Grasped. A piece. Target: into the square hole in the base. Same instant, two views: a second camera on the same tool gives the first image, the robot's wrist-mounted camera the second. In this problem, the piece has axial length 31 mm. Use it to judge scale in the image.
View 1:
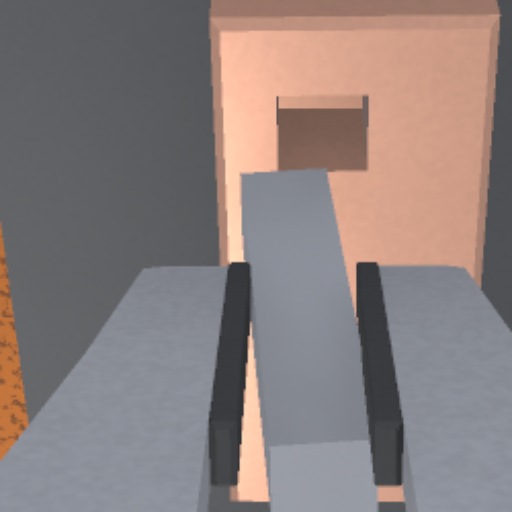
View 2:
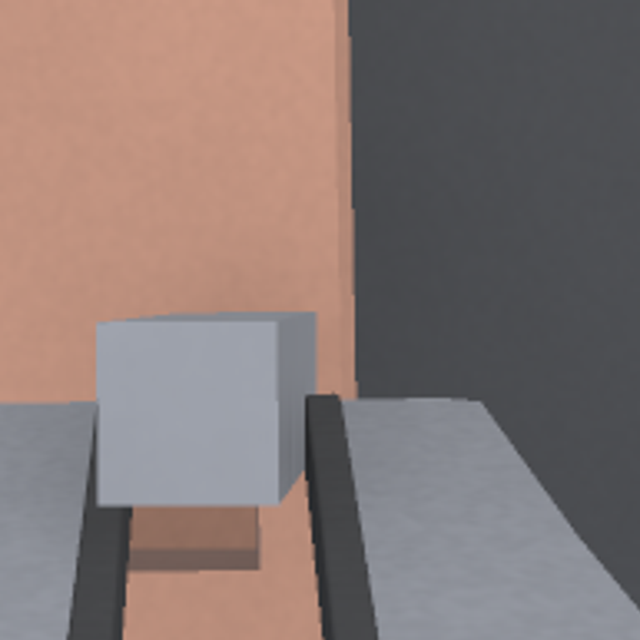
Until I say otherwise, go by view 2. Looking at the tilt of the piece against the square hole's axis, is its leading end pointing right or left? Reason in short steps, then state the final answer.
Leading end at (248, 381)
30 mm back along its center line: (190, 411)
If it were straight, that would be at (258, 417)
The difference has a component of 68.0 px left
At about 24.59 px/mm, that's 68.0 / 24.59 = 2.8 mm
Its tail end leans asin(2.8 / 30) = 5° that way, so its leading end points right
Answer: Right
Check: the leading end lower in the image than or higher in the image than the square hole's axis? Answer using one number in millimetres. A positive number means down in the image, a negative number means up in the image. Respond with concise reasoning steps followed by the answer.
Leading end at (248, 381), square hole at (187, 499)
Gap along the axis ≈ 1.4 mm
Pushed straight in, it lands at (248, 379)
Its miss has a component of 119.7 px up in the image
Scale that way ≈ 18.73 px/mm
Offset = 119.7 / 18.73 = 6.4 mm
Answer: -6.4
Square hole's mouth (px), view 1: (322, 134)
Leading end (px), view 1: (283, 205)
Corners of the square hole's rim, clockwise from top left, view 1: (276, 95), (368, 95), (367, 171), (277, 171)
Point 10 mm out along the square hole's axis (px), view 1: (324, 204)
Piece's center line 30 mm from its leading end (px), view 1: (322, 467)
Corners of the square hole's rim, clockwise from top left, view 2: (116, 428), (257, 426), (260, 570), (117, 571)
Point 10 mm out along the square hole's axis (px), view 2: (185, 519)
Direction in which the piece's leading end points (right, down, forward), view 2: [0.13, 0.08, 0.99]
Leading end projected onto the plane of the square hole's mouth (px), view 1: (283, 195)
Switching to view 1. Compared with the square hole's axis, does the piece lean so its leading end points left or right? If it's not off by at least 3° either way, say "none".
Left
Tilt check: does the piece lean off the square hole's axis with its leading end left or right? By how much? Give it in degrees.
Left, 5°
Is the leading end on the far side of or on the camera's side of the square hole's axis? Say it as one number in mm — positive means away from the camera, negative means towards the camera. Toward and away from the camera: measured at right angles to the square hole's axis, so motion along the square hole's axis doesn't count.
6.3
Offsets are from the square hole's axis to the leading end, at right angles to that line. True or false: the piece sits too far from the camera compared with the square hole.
True
